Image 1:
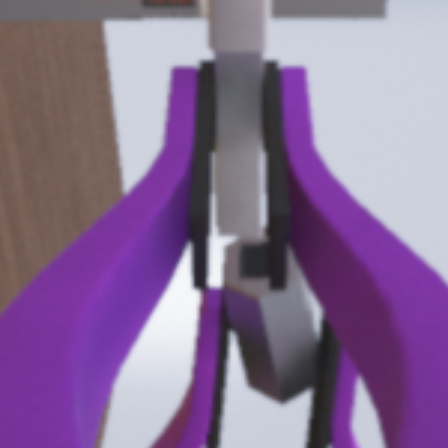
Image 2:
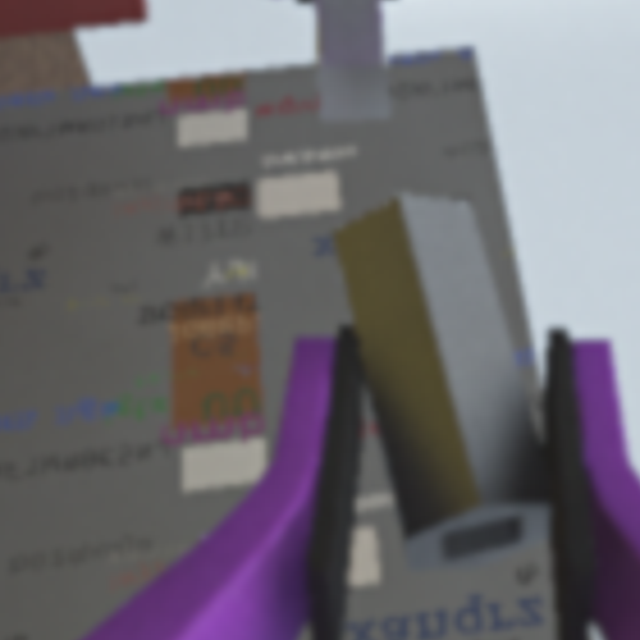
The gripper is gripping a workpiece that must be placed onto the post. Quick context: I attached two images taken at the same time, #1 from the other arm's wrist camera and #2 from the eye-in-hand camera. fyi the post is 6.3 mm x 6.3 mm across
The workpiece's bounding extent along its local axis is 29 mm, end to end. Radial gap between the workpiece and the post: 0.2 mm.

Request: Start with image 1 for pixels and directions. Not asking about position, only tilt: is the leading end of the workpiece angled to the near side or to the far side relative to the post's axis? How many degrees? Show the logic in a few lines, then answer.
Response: Leading end at (261, 260)
20 mm back along its center line: (276, 336)
If it were straight, that would be at (259, 357)
The difference has a component of 18.4 px to the far side
At about 4.59 px/mm, that's 18.4 / 4.59 = 4.0 mm
Its rear end leans asin(4.0 / 20) = 12° that way, so its leading end points to the near side
=> Near side, 12°
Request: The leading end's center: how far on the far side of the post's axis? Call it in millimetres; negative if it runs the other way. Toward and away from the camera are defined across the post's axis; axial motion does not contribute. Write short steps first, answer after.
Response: Image 1: leading end at (261, 260), post at (238, 222)
Image 2: leading end at (402, 236), post at (354, 93)
Let g be the gap along the axis, d the offset away from image 1's camera, and s the offset to the right in image 1
s ≈ 3.3 mm
In image 1 it looks 5.6 mm out along the axis: 0.78 g - 0.62 d + 0.01 s = 5.6
In image 2 it looks 12.7 mm out along the axis: 0.65 g + 0.76 d = 12.7
Solving: g = 12.2 mm, d = 6.3 mm
=> +6.3
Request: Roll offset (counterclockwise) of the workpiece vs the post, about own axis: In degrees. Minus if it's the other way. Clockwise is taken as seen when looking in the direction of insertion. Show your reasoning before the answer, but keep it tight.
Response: Across its leading end, its midline runs from (221, 262) to (301, 258)
Matched to the post, that would run from (221, 264) to (301, 256)
So it's rolled about 3° counterclockwise
=> +3
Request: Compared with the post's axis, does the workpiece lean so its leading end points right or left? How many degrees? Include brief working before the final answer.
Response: Leading end at (261, 260)
20 mm back along its center line: (276, 336)
If it were straight, that would be at (259, 357)
The difference has a component of 17.5 px right
At about 6.12 px/mm, that's 17.5 / 6.12 = 2.9 mm
Its rear end leans asin(2.9 / 20) = 8° that way, so its leading end points left
=> Left, 8°
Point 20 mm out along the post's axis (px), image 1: (238, 329)
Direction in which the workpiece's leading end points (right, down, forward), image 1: [-0.15, -0.78, -0.61]
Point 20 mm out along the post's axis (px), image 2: (366, 253)
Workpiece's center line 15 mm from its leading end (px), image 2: (441, 383)
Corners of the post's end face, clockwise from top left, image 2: (317, 67), (388, 64), (390, 118), (321, 122)
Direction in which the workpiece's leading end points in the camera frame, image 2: [-0.25, -0.86, 0.45]
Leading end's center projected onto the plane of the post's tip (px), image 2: (393, 144)
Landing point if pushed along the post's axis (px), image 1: (261, 195)
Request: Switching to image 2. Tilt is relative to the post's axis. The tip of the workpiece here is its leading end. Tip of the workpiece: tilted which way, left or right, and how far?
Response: 8° to the left
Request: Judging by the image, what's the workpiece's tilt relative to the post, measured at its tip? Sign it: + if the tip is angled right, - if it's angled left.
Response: -8°
